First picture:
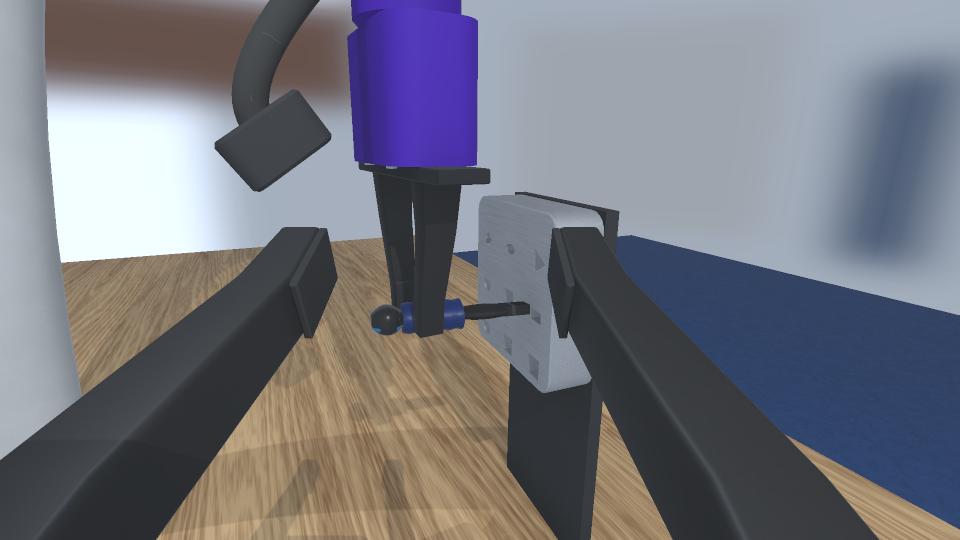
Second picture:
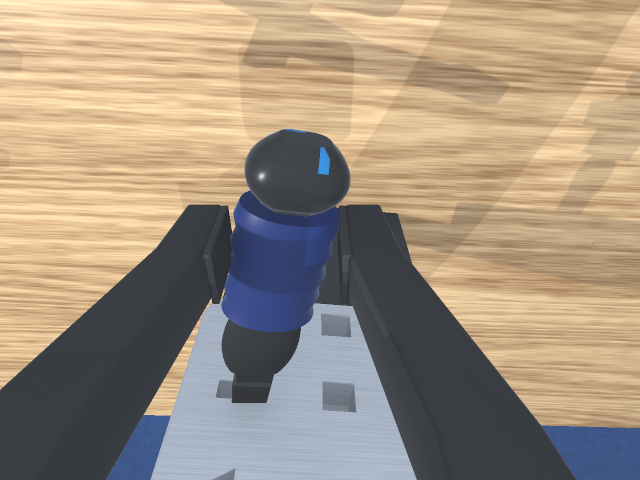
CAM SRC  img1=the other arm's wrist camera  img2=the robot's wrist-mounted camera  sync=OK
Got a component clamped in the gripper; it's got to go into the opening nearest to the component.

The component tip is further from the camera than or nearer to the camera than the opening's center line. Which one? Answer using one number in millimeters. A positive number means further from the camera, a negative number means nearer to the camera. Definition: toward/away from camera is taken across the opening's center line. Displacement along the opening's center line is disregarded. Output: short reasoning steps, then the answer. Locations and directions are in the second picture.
The second picture: tip at (249, 395), opening at (235, 389)
The first picture: tip at (526, 307), opening at (535, 315)
Let g be the gap along the axis, d the offset away from the second picture's camera, and s the offset to the right in the second picture
s ≈ 4.1 mm
In the second picture it looks -2.0 mm out along the axis: 0.57 g + 0.82 d - 0.02 s = -2.0
In the first picture it looks 4.0 mm out along the axis: 0.88 g + 0.12 d + 0.45 s = 4.0
Solving: g = 3.1 mm, d = -4.5 mm
So: -4.5
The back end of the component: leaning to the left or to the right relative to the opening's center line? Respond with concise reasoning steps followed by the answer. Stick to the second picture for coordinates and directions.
Tip at (249, 395)
50 mm back along its center line: (275, 274)
If it were straight, that would be at (250, 270)
The difference has a component of 25.1 px to the right
At about 4.19 px/mm, that's 25.1 / 4.19 = 6.0 mm
Its back end leans asin(6.0 / 50) = 7° that way, so its tip points to the left
So: Right
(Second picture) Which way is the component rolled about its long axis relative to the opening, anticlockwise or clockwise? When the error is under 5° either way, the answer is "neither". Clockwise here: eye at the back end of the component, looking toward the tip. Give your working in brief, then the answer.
Across its tip, its midline runs from (232, 395) to (265, 395)
Matched to the opening, that would run from (232, 393) to (265, 397)
So it's rolled about 9° anticlockwise
So: Anticlockwise
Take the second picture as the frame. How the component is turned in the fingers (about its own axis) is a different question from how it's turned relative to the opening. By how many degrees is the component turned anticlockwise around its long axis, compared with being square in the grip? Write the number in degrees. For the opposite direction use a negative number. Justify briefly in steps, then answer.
Across its tip, its midline runs from (232, 395) to (265, 395)
Square in the fingers, that would run from (232, 393) to (265, 397)
So it's rolled about 9° anticlockwise
So: 9
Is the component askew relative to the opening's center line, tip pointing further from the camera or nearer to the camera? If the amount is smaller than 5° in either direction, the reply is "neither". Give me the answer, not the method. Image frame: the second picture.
neither
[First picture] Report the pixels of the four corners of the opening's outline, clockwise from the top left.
(530, 307), (540, 313), (540, 325), (530, 317)
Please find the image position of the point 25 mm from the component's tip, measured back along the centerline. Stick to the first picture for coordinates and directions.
(483, 311)
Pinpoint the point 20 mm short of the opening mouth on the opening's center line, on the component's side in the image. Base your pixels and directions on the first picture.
(502, 320)
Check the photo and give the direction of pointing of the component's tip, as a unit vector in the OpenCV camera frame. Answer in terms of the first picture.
[0.96, -0.06, 0.27]
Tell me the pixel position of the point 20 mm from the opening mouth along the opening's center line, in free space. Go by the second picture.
(235, 348)
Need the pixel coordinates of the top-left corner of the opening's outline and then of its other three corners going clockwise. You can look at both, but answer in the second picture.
(219, 379), (255, 382), (252, 399), (215, 397)
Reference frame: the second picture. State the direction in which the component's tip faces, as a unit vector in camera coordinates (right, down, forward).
[-0.23, 0.79, 0.56]
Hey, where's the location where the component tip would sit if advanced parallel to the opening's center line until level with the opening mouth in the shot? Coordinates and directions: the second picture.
(248, 401)
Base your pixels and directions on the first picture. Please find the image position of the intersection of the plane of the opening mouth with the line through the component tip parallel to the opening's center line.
(531, 306)
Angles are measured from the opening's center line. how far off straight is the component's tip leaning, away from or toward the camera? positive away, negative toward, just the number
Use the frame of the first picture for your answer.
-6°
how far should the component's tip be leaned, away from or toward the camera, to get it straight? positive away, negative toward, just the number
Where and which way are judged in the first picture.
+6°
